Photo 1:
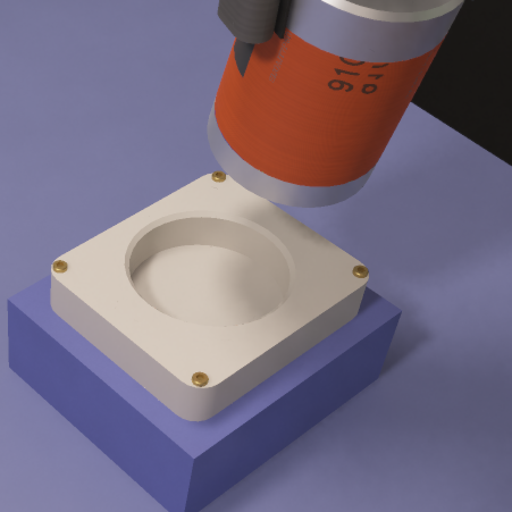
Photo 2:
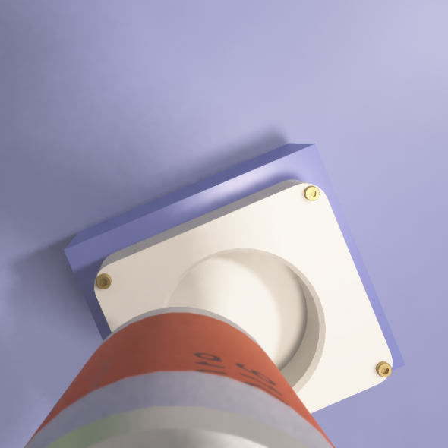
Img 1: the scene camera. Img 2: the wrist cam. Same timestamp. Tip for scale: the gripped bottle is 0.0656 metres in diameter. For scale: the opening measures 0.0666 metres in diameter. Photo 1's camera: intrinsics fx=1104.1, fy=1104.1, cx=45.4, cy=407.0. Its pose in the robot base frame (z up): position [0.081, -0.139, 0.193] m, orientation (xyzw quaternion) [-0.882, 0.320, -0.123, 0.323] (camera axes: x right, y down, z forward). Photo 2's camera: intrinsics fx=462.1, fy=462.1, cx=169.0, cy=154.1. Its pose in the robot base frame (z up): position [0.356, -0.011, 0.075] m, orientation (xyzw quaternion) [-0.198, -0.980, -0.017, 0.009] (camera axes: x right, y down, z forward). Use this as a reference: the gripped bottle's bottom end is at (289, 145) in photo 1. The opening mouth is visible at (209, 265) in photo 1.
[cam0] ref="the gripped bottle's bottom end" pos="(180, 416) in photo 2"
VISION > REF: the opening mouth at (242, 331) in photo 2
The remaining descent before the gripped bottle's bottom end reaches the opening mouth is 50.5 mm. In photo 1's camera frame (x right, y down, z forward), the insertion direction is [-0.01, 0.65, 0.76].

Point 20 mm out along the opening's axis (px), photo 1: (216, 228)
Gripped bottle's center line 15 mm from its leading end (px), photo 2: (180, 437)
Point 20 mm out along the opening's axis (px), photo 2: (251, 353)
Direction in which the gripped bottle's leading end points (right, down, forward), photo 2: [0.02, 0.17, 0.99]
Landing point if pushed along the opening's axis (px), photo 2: (174, 344)
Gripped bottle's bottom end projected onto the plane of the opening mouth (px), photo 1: (267, 244)
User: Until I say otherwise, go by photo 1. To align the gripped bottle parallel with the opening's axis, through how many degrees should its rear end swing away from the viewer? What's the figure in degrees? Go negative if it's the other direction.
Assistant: 8
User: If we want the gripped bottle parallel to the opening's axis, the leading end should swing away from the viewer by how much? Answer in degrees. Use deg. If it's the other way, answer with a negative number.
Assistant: -8
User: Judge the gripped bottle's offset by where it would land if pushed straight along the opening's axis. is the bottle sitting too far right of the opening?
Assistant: yes
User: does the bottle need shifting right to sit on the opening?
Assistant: no
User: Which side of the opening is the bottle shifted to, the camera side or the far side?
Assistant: The far side, 19 mm.
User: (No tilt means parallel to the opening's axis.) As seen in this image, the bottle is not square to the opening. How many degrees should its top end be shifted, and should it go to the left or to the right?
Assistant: 8 degrees, to the left
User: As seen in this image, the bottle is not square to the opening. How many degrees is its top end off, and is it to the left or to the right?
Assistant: 8 degrees, to the right
